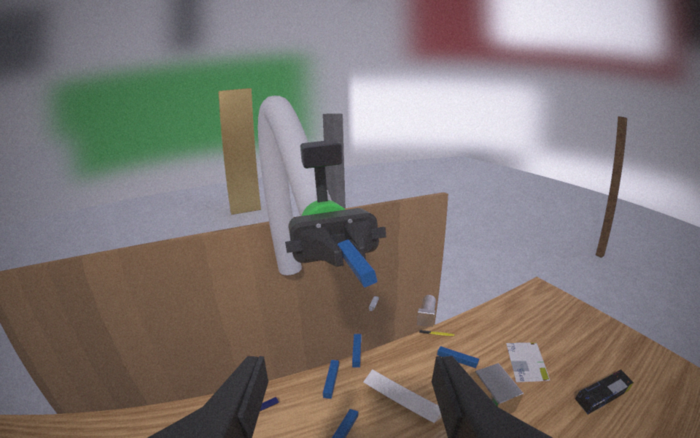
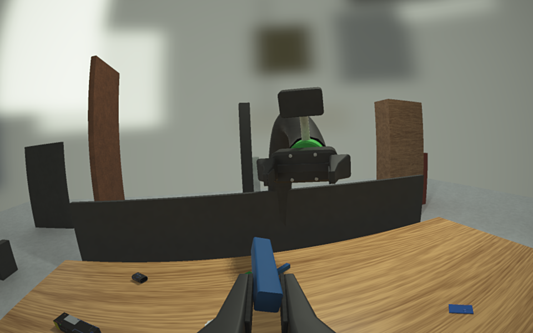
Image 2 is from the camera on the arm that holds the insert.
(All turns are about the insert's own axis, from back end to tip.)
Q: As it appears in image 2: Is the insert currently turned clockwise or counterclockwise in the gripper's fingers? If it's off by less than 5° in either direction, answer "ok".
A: Clockwise
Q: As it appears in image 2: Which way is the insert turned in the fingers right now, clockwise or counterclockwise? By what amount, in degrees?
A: 11° clockwise
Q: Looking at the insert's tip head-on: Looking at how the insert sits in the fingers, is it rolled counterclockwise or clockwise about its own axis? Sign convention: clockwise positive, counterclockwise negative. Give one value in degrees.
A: -11
